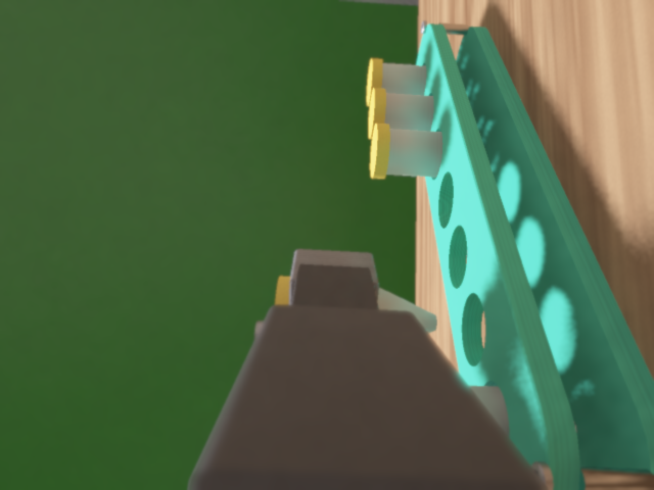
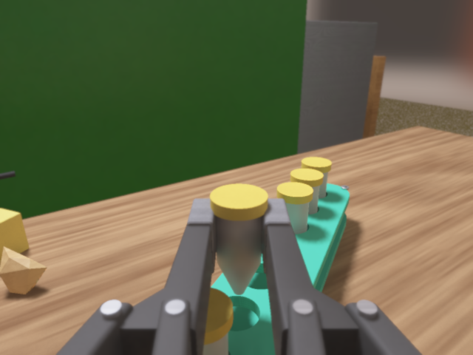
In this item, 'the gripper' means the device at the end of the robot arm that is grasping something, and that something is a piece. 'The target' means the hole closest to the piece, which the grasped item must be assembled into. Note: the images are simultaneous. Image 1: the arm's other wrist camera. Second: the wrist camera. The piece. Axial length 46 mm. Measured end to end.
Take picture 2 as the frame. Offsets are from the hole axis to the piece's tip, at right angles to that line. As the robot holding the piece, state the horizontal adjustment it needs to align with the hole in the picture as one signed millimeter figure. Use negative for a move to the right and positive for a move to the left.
+1 mm
